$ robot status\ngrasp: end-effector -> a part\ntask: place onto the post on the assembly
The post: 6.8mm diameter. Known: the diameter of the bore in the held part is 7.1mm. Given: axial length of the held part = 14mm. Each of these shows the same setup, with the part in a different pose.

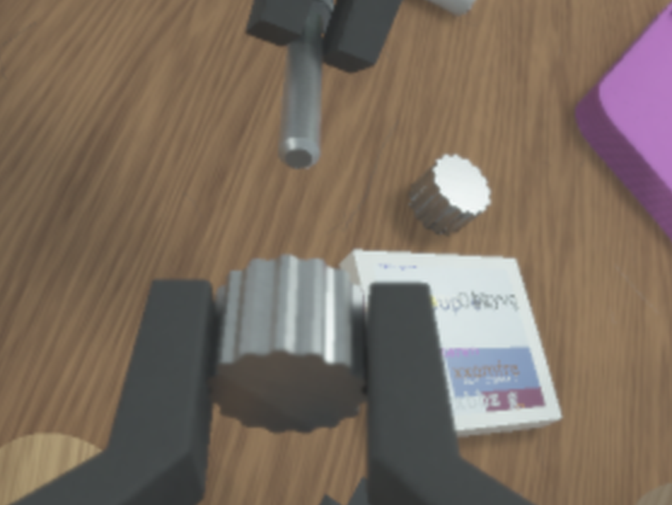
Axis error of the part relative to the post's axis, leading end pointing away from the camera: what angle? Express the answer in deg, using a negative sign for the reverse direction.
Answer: 0

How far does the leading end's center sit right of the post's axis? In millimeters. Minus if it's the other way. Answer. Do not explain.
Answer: 0
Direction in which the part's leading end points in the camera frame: [0.02, -0.79, 0.62]

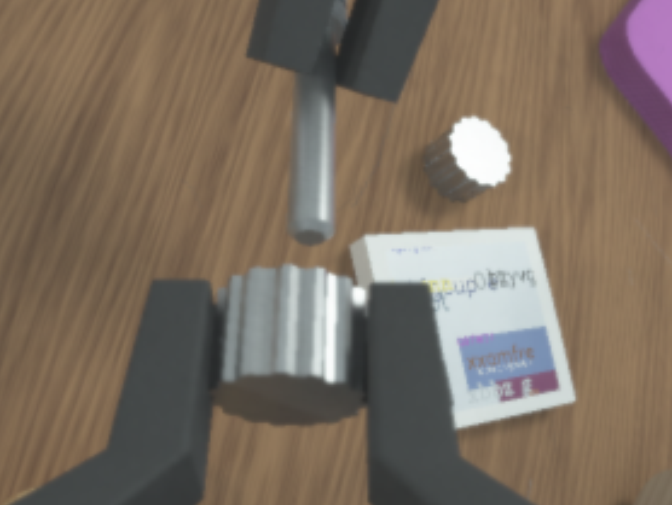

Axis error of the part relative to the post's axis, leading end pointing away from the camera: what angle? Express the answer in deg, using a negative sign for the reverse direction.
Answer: 0

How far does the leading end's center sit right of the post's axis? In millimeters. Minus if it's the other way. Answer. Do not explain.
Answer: -2
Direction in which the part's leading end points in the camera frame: [0.03, -0.89, 0.46]
